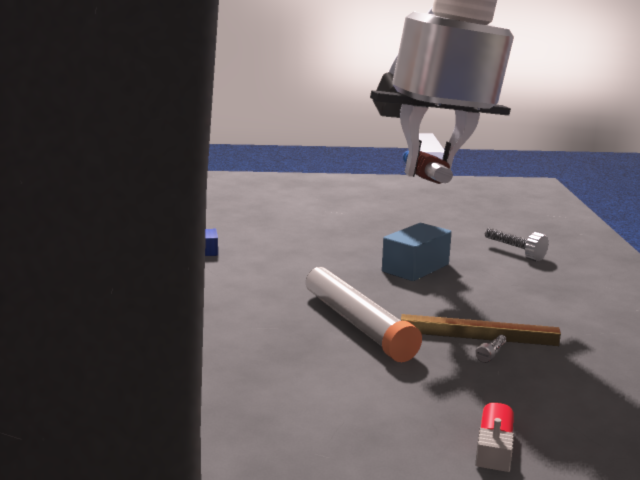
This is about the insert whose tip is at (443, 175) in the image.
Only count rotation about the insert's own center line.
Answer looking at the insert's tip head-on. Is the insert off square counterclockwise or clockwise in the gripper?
clockwise
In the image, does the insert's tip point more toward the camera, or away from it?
toward
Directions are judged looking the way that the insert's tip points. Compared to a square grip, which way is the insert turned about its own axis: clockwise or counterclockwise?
counterclockwise
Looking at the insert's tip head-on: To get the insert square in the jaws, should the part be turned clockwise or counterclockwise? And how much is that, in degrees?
13° counterclockwise
